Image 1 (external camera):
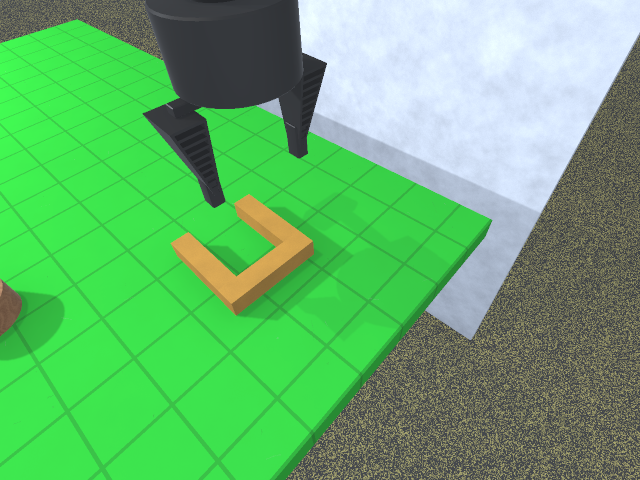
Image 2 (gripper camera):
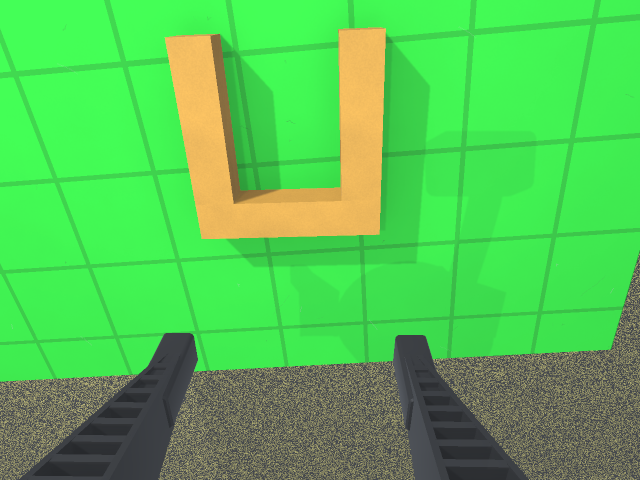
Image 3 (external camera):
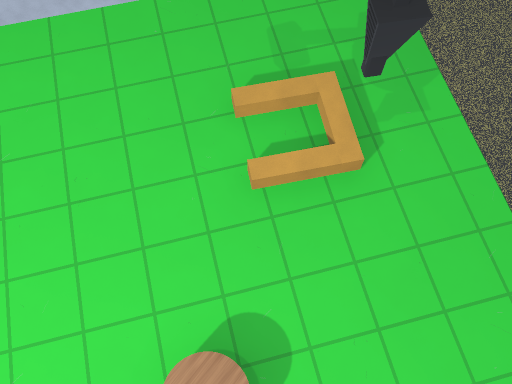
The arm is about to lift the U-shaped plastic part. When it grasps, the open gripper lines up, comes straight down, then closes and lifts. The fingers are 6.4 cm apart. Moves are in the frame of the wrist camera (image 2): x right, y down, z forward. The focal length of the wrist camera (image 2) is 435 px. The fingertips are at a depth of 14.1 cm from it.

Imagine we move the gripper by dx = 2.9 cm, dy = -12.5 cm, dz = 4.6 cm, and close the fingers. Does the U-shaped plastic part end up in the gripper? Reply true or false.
true

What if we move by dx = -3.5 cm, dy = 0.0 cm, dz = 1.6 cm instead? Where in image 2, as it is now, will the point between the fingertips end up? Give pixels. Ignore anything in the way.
(200, 337)

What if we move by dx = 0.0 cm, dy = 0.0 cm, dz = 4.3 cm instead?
(300, 322)

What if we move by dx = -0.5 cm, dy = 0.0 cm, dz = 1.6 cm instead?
(283, 336)

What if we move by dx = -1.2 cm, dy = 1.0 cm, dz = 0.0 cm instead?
(257, 379)
